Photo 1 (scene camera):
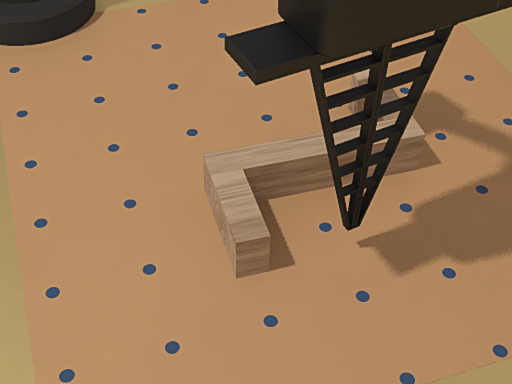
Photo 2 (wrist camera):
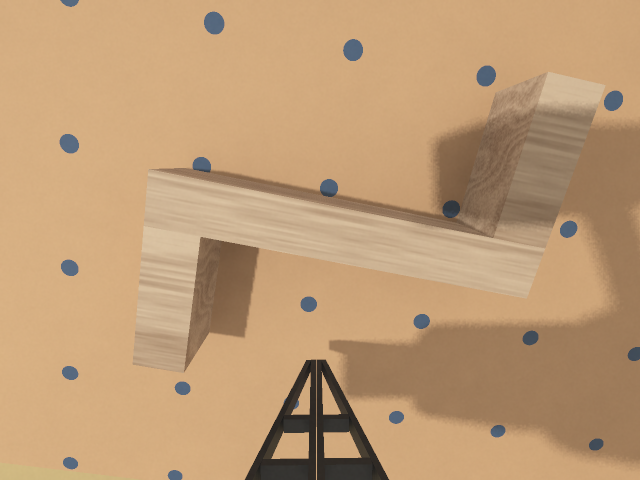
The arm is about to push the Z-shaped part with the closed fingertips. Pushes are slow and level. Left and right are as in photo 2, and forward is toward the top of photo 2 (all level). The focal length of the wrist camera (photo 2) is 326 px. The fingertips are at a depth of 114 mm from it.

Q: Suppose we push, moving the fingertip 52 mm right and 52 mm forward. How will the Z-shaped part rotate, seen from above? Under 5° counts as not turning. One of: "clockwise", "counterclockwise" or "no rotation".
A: counterclockwise

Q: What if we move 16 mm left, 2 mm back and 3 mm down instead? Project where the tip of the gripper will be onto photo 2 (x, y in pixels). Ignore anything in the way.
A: (270, 364)
